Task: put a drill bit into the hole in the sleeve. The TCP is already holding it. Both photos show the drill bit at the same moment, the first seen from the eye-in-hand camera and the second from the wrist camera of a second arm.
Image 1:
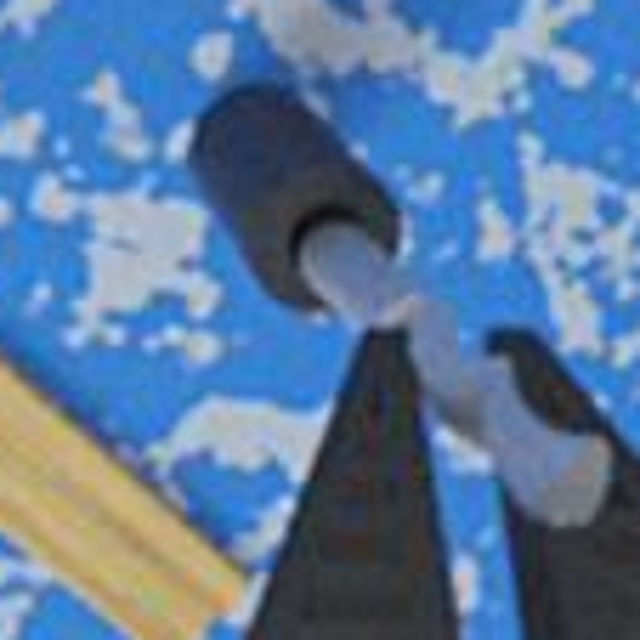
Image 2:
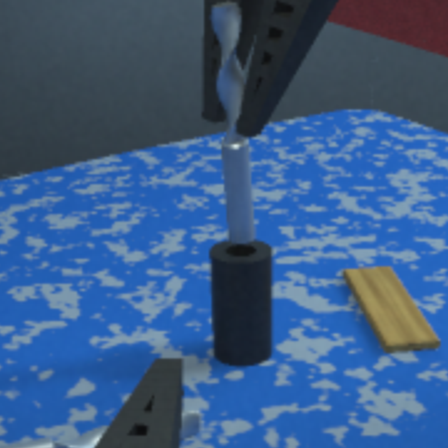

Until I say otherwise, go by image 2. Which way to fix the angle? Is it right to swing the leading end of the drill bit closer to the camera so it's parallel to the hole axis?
Yes

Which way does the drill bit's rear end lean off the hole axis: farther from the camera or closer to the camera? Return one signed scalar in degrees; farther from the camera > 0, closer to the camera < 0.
-6.9

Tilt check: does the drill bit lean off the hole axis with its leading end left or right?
Right

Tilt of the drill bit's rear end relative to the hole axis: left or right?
Left

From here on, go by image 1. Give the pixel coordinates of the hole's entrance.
(326, 240)

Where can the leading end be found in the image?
(333, 255)

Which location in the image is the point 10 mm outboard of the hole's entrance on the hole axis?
(352, 274)

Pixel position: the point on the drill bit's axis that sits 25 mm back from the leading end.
(401, 319)

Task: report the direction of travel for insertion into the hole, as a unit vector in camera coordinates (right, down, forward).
[-0.25, -0.35, 0.90]

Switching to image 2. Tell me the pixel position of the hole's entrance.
(240, 250)

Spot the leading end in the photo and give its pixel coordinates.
(241, 239)

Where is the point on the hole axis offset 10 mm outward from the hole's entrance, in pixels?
(240, 217)

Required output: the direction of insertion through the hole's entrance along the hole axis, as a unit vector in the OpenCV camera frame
[0.02, 0.89, 0.45]

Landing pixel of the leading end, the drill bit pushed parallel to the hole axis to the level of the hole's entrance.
(242, 249)

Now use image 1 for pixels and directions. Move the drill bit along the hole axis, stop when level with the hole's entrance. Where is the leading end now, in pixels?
(325, 244)
